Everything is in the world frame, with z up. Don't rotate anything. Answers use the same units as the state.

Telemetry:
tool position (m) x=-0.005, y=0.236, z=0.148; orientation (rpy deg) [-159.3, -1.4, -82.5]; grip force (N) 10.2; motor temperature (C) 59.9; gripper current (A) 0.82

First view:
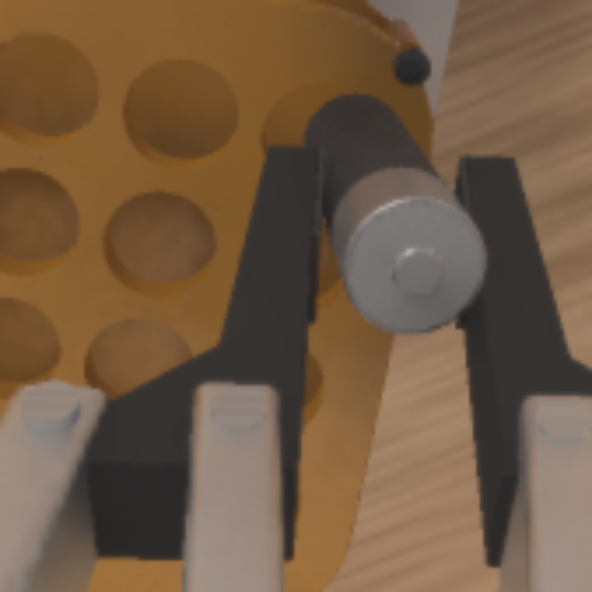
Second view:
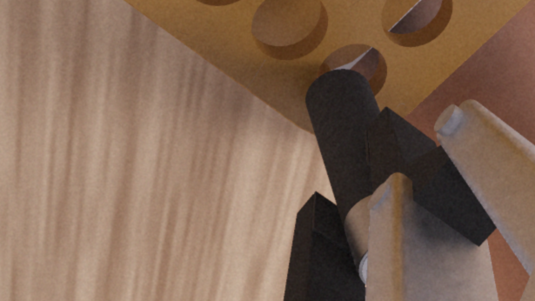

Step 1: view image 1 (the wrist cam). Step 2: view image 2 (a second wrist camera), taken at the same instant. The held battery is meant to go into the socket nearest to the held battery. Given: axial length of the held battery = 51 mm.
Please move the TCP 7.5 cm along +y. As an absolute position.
x=-0.005, y=0.311, z=0.148
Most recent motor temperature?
59.9 C
